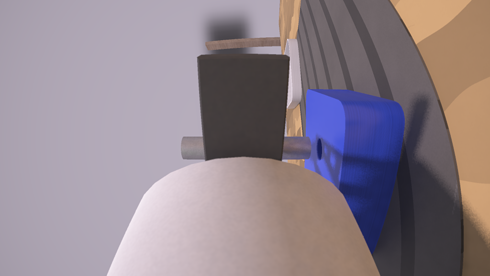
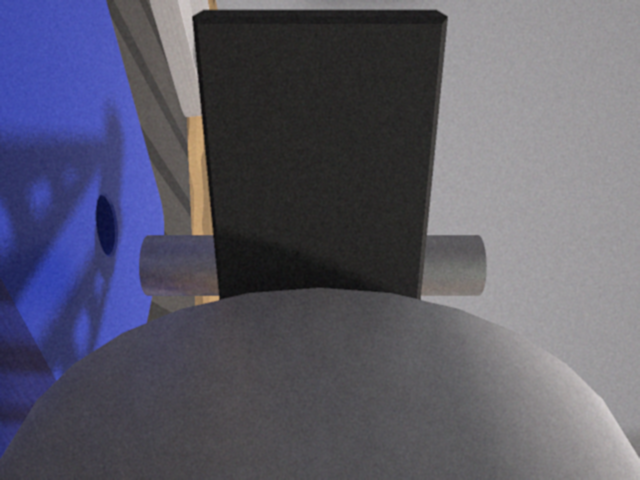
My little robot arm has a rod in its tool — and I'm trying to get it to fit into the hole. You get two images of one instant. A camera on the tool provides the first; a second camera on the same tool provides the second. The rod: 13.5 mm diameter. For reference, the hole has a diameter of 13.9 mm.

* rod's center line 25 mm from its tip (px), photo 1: [266, 148]
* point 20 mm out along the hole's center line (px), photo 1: [289, 150]
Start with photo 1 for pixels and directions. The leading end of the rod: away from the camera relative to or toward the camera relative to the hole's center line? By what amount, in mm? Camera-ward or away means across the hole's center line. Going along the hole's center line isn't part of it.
toward, 11.3 mm
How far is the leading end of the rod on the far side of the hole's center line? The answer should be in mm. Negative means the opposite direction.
-11.3
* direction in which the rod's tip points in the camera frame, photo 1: [1.00, 0.00, 0.00]
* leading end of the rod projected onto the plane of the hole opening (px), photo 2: [104, 269]
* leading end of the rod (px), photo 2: [148, 265]
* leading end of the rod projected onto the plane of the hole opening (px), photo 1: [323, 147]
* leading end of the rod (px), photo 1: [307, 147]
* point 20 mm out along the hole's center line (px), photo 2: [194, 216]
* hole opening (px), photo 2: [107, 224]
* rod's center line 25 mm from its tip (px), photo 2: [260, 265]
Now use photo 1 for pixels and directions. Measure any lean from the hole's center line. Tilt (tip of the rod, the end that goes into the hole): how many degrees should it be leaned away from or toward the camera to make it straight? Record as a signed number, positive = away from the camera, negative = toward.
-6°
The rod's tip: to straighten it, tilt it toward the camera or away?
Toward, by 6°.
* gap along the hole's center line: 9.8 mm
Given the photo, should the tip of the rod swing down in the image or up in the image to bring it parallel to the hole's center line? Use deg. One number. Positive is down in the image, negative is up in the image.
-1
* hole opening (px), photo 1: [319, 149]
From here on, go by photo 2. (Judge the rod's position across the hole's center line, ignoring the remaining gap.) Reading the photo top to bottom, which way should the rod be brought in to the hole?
Toward the top
